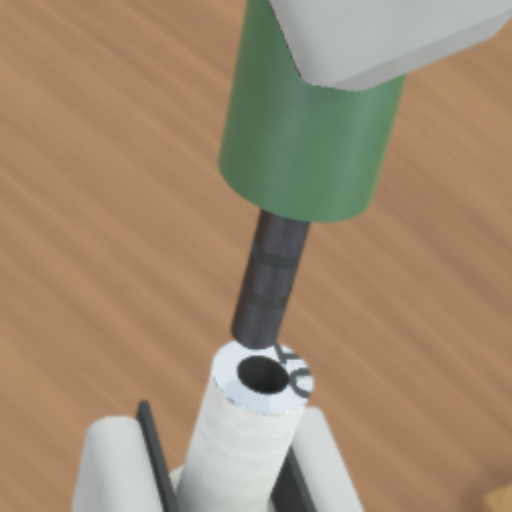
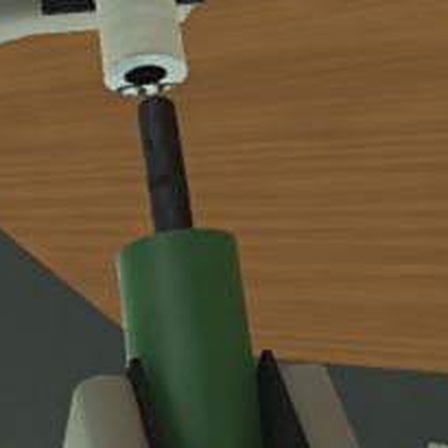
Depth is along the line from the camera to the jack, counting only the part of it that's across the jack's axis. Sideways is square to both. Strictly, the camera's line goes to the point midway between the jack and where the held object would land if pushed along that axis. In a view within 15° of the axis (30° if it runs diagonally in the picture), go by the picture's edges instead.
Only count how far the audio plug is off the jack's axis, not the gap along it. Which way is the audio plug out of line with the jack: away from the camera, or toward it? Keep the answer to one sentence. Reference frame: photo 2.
It is out of line toward the camera.
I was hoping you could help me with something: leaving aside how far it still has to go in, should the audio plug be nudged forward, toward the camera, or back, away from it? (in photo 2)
back
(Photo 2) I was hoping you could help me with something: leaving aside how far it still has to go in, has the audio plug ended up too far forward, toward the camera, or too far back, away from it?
forward
